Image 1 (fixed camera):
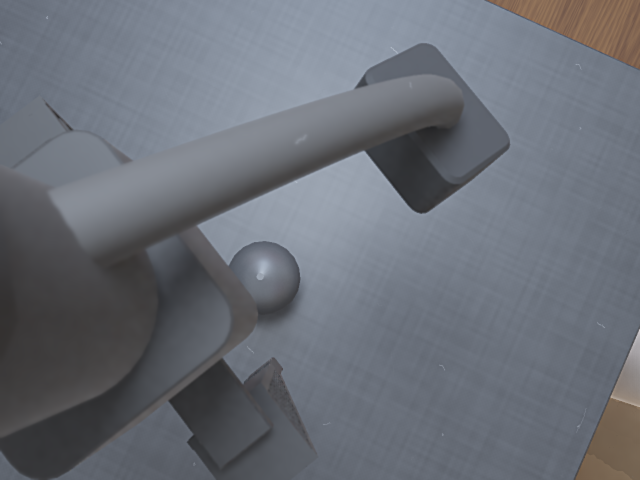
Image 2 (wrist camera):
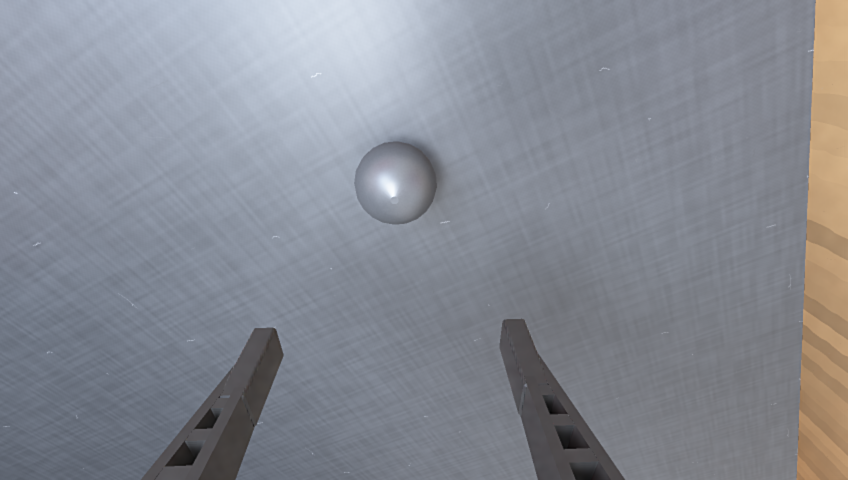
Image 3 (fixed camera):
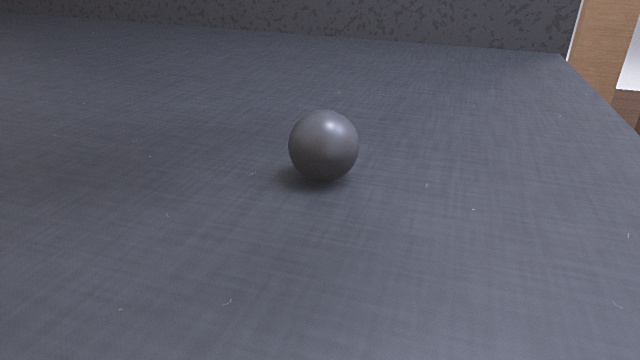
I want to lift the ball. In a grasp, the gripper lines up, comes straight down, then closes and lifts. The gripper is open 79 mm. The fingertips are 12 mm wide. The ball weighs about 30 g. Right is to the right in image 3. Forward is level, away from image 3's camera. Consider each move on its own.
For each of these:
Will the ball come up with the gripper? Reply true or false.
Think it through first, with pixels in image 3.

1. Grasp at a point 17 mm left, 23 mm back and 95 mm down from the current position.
Open fingertips: (218, 164) and (315, 132)
Their height above the table: 25 mm
Way in: a finger hits the ball at (323, 114).
Answer: false

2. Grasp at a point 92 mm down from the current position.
Open fingertips: (253, 145) and (338, 118)
Their height above the table: 27 mm
Way in: clear.
The fingers overlap it by 12 mm from their tips.
They meet a corner or a slope.
That's too steep for friction to hold.
Answer: false

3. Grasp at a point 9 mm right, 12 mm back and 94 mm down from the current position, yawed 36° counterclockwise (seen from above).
Open fingertips: (303, 165) and (320, 121)
Their height above the table: 25 mm
Way in: clear.
The fingers overlap it by 20 mm from their tips.
Width at the pads: 45 mm
Once gripped, the pads press on it about 10° from head-on.
Weight: about 30 g
Center of mass: (323, 146), 7 mm horizontally from the middle of where it's gripped
The pads can hold that.
Answer: true
